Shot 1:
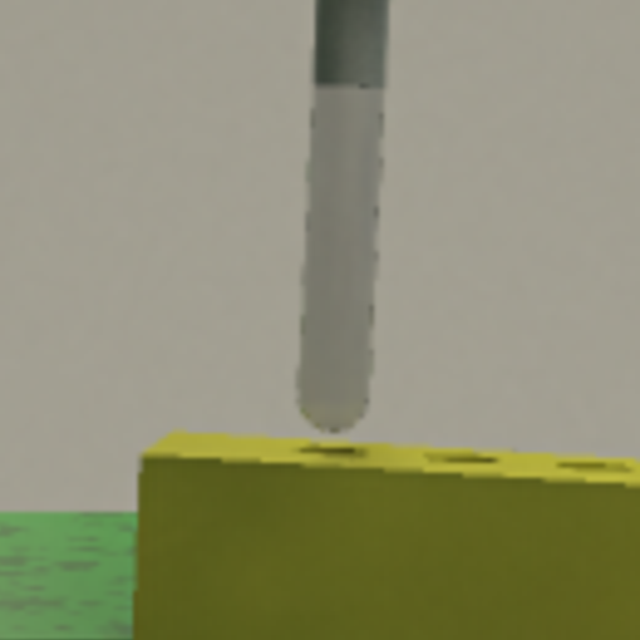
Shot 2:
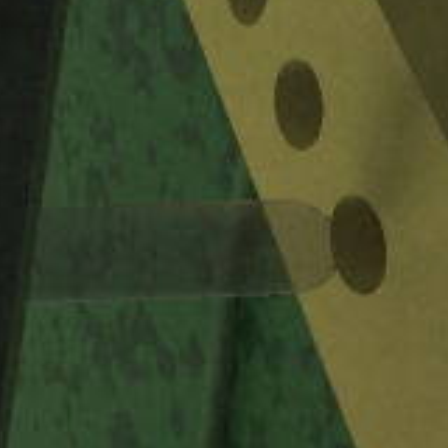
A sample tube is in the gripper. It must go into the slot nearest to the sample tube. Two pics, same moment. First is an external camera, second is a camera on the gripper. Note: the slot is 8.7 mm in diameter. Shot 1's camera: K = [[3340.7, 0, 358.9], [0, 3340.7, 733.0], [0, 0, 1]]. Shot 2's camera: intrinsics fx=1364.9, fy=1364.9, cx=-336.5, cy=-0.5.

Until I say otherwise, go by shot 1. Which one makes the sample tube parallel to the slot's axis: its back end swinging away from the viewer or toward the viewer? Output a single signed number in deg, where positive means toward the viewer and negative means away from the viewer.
-0.2

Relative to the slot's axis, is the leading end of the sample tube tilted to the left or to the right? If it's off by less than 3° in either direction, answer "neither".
neither

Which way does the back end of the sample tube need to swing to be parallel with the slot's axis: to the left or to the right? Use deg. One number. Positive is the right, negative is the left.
+0.1

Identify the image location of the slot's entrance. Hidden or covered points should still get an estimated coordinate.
(330, 450)

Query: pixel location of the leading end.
(331, 431)

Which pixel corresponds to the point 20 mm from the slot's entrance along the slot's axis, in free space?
(340, 273)

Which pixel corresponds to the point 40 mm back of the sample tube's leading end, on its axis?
(349, 71)

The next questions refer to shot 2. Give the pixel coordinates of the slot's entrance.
(357, 244)

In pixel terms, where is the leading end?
(333, 244)

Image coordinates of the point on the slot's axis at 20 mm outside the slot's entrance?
(134, 252)

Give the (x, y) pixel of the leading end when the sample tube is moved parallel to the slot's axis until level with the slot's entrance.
(358, 243)

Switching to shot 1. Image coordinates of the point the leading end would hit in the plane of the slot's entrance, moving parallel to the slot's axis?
(330, 451)
